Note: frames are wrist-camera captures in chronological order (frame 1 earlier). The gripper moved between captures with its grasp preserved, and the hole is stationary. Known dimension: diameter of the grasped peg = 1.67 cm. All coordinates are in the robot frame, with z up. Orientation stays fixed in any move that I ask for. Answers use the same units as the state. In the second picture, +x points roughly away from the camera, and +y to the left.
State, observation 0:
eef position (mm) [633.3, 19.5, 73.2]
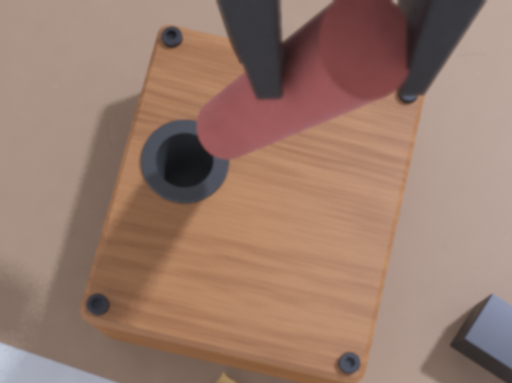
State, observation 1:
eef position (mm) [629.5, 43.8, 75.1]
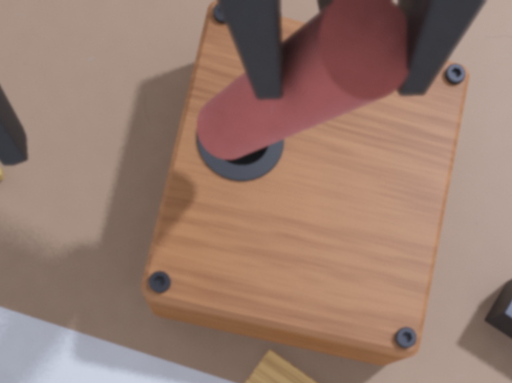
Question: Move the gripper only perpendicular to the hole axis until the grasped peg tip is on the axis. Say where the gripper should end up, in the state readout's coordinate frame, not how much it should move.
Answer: [636.4, 38.5, 75.1]

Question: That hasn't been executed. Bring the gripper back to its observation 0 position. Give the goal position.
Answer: [633.3, 19.5, 73.2]
